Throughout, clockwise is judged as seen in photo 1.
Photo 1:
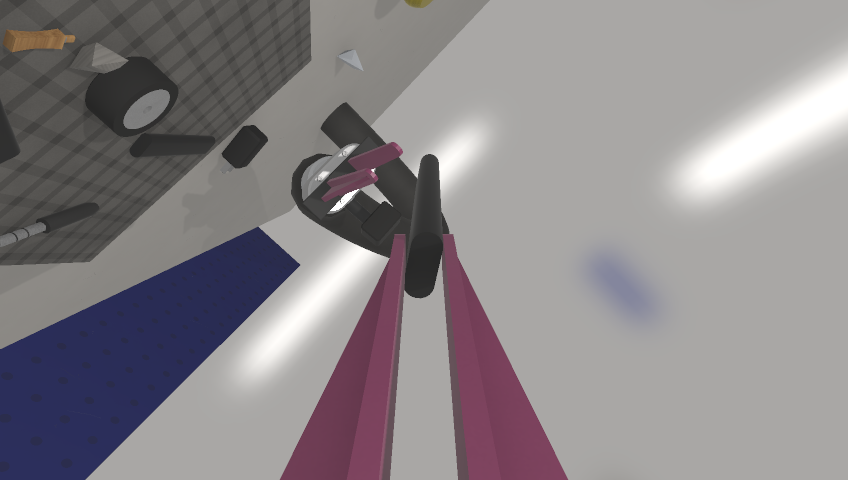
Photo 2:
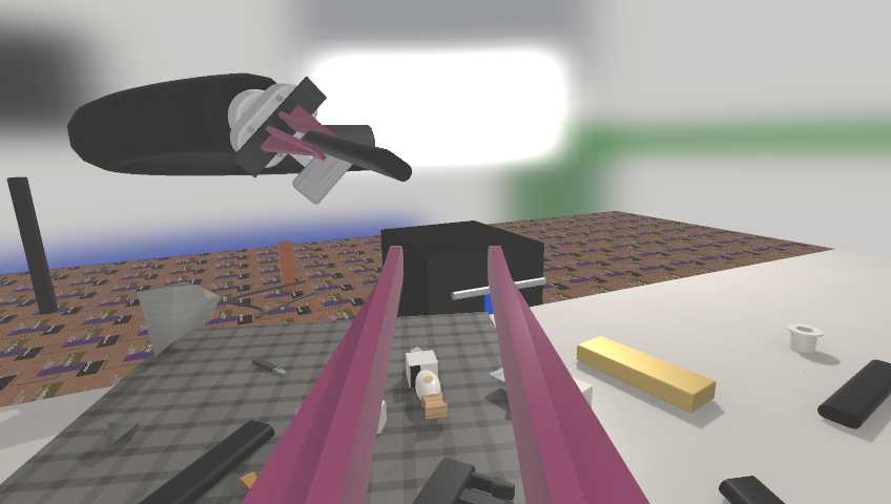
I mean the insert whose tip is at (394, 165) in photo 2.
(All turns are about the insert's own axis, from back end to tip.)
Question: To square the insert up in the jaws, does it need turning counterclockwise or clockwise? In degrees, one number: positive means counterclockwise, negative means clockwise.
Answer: 11
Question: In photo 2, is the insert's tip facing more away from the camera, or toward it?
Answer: Toward
